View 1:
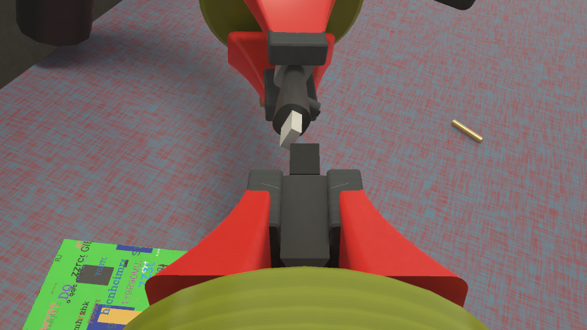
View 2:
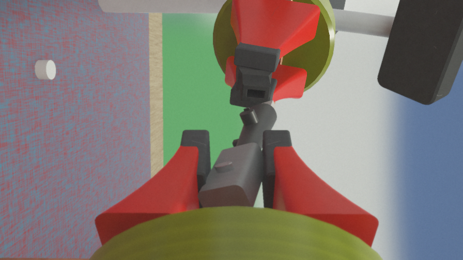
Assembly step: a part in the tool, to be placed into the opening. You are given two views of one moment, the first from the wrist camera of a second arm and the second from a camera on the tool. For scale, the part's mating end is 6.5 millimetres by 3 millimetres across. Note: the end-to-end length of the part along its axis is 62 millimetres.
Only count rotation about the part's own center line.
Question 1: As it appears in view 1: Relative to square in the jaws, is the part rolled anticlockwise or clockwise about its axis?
clockwise
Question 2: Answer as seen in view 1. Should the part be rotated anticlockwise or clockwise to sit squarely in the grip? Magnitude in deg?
23° anticlockwise
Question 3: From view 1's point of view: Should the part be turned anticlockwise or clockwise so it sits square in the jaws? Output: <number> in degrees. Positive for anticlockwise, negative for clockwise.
23
